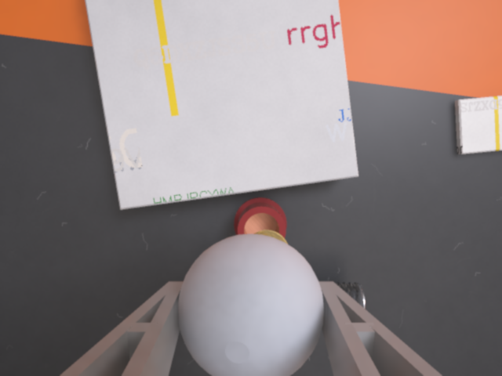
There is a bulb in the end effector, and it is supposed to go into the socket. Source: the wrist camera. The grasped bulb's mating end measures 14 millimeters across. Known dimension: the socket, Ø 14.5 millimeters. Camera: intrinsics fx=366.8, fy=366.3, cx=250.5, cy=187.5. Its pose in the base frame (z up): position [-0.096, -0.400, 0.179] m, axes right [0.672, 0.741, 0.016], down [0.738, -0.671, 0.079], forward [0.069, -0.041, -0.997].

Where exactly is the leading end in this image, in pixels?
(267, 250)
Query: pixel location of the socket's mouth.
(261, 230)
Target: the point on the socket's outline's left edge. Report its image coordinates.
(244, 230)
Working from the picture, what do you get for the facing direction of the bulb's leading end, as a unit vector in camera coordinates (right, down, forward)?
[0.16, -0.22, 0.96]
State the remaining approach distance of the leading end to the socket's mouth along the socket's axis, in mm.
Can't tell exactly when looking along the axis: about 34 to 51 mm. A look from the side would settle it.
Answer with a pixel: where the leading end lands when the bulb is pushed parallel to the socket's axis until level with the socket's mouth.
(261, 227)
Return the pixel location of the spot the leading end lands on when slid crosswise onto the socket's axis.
(267, 254)
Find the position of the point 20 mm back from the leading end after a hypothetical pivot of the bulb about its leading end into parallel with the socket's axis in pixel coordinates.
(272, 269)
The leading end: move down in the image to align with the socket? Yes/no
Yes
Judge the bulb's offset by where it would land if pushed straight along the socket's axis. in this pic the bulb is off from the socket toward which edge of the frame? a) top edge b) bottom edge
a
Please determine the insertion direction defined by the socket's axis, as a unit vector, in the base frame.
[0.00, 0.00, -1.00]
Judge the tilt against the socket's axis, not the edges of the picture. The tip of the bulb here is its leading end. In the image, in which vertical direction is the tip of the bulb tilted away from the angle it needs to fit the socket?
Up
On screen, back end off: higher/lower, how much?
Lower, 8.4°
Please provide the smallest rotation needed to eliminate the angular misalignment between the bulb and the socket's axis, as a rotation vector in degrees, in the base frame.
[-13, 0, 0]
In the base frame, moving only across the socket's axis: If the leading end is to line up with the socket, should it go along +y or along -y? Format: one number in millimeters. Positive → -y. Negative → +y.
1
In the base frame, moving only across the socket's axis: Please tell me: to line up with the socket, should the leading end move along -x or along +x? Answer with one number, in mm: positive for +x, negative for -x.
1
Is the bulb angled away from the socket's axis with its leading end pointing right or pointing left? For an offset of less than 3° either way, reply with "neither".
Right
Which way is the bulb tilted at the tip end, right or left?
Right
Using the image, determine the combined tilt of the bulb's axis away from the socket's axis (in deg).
13.0
